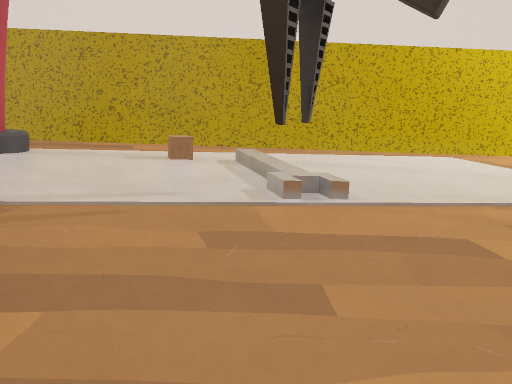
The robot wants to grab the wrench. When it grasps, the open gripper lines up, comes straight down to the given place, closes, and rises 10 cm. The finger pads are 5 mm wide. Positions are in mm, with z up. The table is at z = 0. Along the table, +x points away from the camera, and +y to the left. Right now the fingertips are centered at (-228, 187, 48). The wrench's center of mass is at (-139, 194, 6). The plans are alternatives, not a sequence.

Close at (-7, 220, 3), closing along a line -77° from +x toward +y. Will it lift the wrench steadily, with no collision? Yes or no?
No

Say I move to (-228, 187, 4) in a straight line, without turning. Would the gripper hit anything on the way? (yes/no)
yes

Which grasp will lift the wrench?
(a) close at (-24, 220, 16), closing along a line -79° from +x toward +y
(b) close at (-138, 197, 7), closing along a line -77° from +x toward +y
(b)

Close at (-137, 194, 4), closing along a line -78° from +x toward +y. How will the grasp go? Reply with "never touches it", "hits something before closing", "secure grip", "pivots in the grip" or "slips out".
secure grip
